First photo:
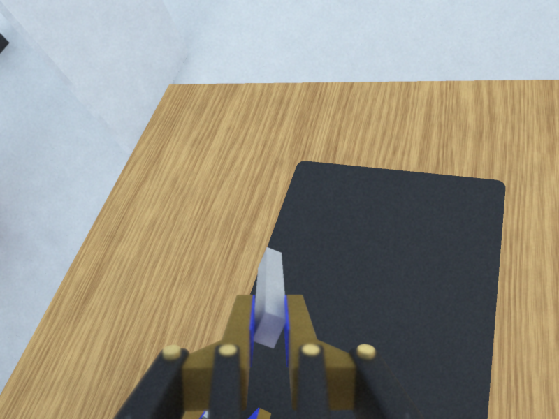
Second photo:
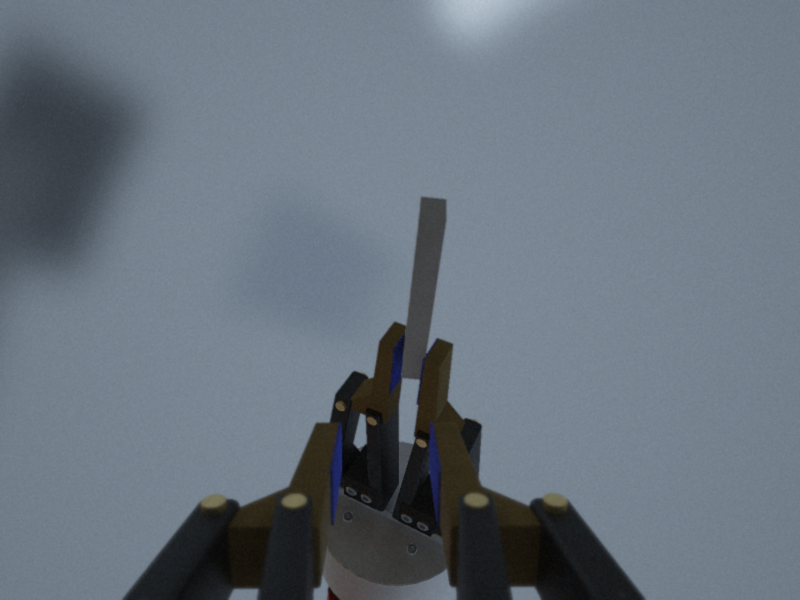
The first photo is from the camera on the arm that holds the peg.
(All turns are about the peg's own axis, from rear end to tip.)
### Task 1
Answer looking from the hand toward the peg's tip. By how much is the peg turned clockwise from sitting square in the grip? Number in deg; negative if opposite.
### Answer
22
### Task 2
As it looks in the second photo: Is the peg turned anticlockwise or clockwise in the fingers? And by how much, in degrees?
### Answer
Anticlockwise, 22°
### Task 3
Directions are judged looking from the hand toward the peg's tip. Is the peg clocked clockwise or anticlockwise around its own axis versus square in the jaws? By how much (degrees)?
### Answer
Clockwise, 22°
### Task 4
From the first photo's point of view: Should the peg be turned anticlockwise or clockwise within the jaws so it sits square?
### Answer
Anticlockwise
